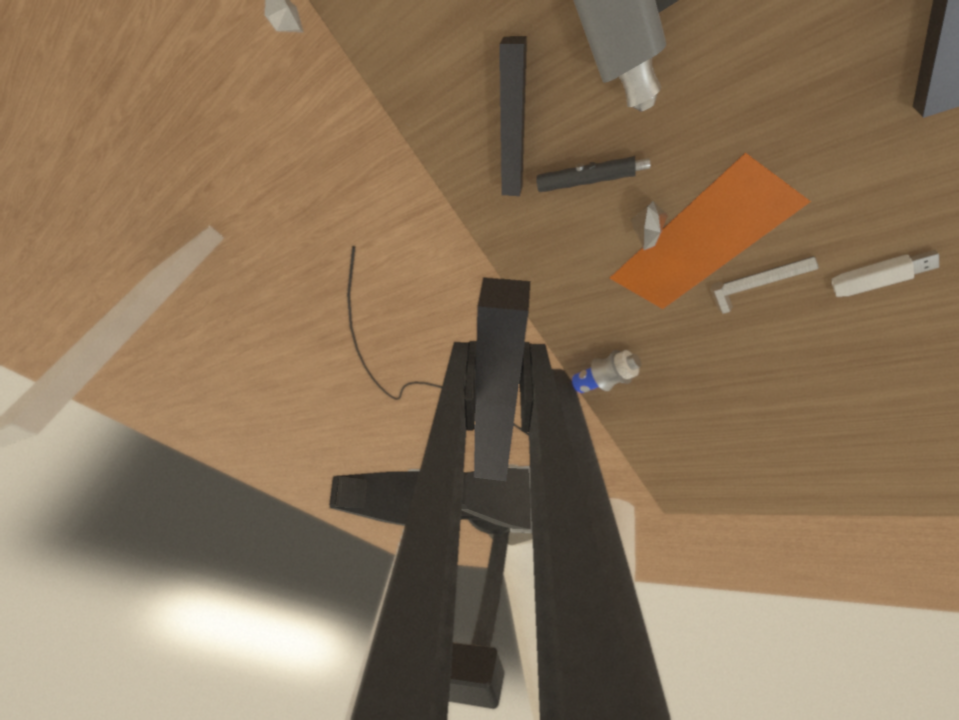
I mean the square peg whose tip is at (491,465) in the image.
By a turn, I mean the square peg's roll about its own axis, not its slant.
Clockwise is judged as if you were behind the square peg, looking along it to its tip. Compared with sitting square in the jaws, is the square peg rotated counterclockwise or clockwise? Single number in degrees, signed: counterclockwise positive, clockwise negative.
-5

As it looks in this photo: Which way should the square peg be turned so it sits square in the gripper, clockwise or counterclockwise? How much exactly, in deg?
5 deg counterclockwise

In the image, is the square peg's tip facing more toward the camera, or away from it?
Away
